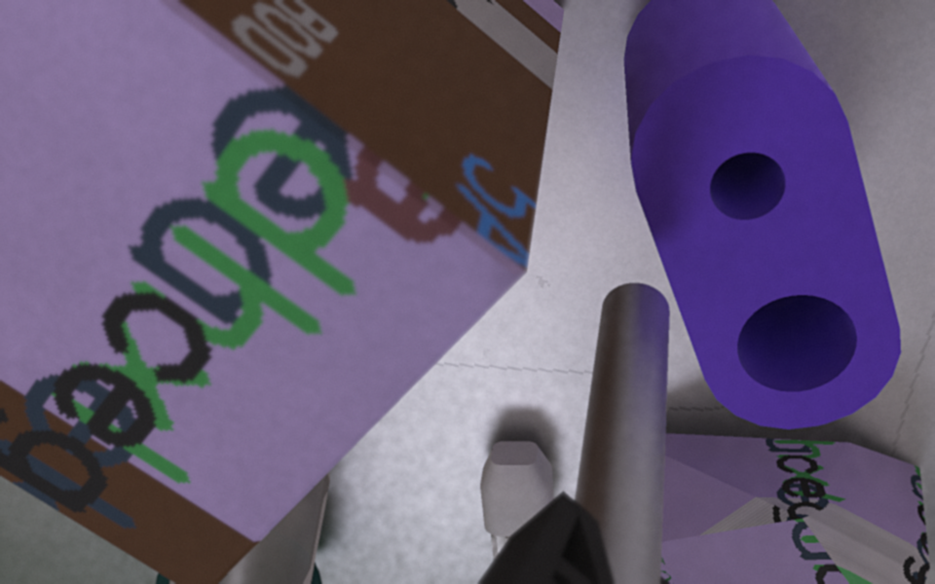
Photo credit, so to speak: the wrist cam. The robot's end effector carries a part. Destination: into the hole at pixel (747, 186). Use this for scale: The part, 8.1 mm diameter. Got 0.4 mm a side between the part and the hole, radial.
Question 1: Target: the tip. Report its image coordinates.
[635, 311]
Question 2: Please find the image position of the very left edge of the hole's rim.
[710, 193]
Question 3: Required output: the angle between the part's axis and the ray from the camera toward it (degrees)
34
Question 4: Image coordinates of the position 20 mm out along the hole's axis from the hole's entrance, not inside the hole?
[772, 263]
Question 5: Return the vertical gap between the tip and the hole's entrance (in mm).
9.6
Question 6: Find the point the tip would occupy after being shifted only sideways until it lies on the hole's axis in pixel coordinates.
[758, 220]
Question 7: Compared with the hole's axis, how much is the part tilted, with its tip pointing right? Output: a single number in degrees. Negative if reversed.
5
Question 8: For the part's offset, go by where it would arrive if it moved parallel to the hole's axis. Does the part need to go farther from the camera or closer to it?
Closer to the camera, by 9.0 mm.
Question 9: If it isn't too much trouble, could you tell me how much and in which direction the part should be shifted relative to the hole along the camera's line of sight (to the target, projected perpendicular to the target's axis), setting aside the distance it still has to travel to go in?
9.0 mm toward the camera
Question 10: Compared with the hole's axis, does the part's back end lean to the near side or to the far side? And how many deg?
2° to the far side
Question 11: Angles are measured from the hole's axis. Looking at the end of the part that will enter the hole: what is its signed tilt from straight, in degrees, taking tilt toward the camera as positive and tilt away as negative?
2°
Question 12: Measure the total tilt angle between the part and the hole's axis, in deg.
6
